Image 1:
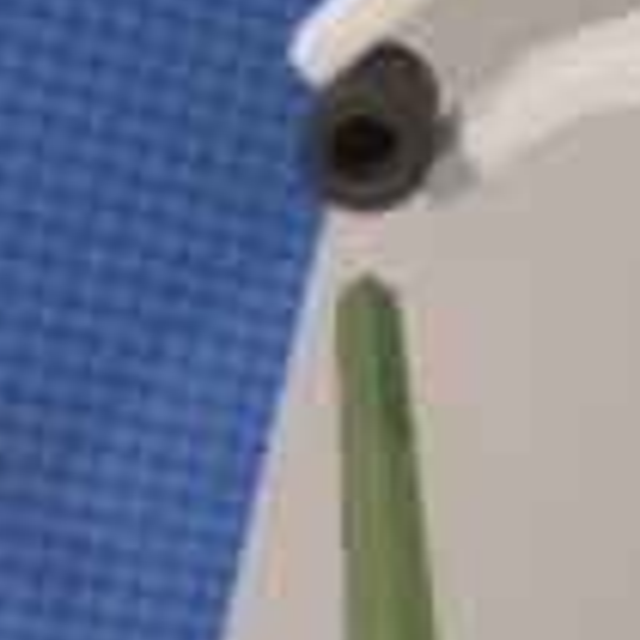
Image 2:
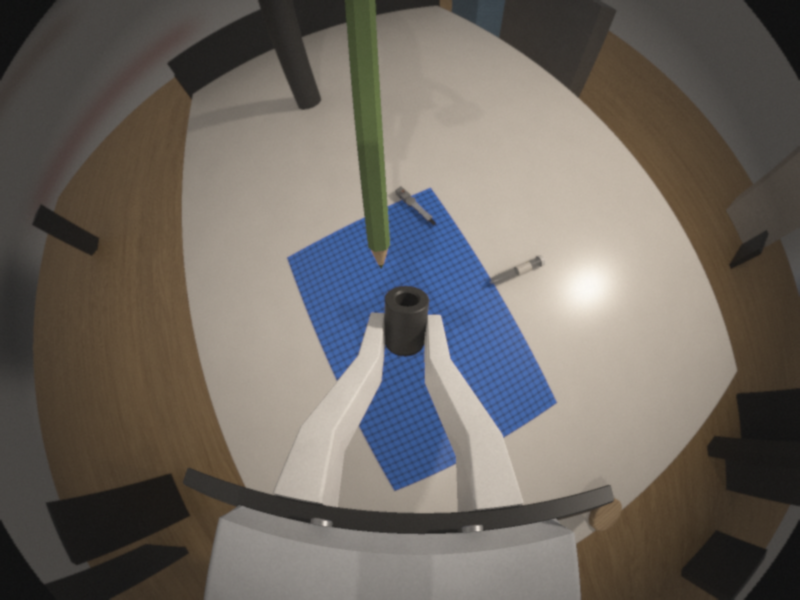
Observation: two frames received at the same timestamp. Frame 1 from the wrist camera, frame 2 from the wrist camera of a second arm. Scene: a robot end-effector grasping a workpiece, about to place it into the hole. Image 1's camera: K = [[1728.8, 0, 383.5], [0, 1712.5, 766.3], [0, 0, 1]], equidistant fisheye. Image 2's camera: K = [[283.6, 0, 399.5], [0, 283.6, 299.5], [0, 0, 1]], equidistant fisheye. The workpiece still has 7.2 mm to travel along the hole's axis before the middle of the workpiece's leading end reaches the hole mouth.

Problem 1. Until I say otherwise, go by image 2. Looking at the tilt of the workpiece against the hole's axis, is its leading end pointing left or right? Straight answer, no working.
Right
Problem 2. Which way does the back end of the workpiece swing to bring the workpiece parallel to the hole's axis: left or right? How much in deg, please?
Right, 4 degrees
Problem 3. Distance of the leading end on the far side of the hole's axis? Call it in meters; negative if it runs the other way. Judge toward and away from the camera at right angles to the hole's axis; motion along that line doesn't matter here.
0.009
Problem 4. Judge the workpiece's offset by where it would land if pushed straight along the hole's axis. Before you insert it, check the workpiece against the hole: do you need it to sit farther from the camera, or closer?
Closer
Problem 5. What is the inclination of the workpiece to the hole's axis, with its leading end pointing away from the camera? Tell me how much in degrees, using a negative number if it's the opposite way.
4
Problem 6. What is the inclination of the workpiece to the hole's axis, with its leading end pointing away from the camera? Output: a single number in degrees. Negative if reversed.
4
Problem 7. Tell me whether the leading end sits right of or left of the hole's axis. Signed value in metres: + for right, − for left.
-0.010
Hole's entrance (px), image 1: (364, 153)
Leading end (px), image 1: (364, 273)
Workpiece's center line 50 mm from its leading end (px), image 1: (379, 481)
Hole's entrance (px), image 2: (406, 298)
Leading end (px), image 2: (381, 268)
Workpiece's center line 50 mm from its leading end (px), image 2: (369, 132)
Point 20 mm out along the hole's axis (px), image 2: (409, 249)
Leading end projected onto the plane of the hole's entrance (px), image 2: (381, 284)
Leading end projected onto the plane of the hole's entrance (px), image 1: (368, 250)
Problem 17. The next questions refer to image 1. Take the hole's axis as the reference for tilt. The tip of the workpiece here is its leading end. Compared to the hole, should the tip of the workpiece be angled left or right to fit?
Right.
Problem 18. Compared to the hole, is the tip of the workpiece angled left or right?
Left.
